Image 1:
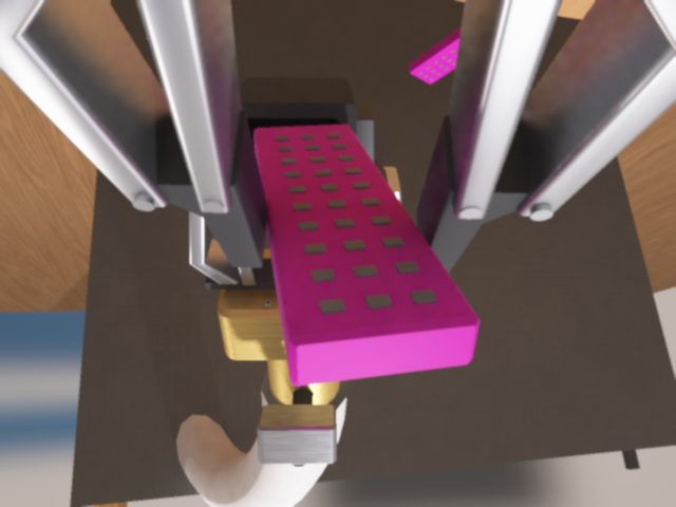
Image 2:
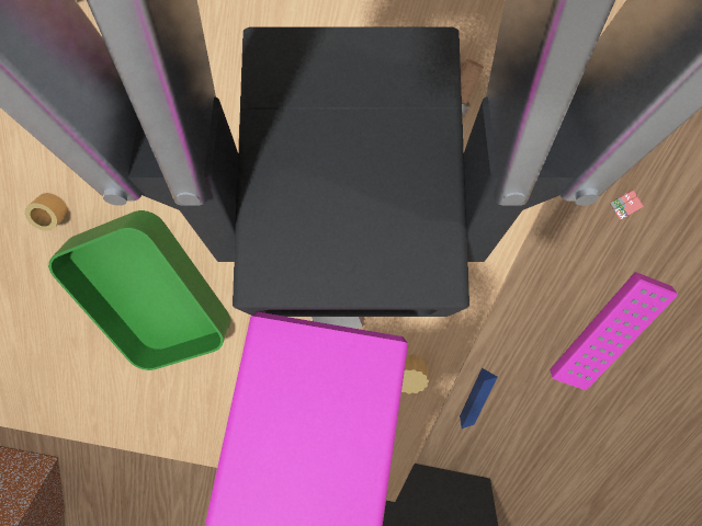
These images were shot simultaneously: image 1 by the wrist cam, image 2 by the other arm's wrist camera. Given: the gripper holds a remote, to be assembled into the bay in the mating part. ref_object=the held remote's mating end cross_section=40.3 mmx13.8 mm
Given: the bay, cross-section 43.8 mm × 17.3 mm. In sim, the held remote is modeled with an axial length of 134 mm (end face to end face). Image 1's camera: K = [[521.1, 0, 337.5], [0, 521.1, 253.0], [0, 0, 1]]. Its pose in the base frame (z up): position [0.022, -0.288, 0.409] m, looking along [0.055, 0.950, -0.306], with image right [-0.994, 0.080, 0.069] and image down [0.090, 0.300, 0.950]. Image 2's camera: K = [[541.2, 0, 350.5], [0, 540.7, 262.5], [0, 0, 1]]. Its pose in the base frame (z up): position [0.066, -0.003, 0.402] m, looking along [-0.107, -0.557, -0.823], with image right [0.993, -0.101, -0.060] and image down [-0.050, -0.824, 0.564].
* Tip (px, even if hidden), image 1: (302, 141)
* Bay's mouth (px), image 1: (290, 138)
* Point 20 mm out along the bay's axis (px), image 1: (287, 151)
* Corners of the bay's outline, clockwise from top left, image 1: (237, 117), (341, 118), (341, 158), (240, 158)
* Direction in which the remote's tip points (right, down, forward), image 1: [-0.19, -0.51, 0.84]
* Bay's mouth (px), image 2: (351, 312)
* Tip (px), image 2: (330, 327)
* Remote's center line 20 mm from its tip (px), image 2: (316, 405)
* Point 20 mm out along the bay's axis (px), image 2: (351, 390)
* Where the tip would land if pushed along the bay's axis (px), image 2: (330, 312)
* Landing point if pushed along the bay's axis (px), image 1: (302, 138)
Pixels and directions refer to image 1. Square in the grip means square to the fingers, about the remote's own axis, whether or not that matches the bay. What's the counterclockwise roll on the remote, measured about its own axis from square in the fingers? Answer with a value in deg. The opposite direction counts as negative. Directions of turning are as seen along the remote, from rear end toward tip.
0.1
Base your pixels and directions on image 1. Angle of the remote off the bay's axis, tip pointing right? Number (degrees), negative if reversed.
-9.6
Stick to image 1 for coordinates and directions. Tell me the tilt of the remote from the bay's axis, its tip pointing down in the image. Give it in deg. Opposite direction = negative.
-4.7
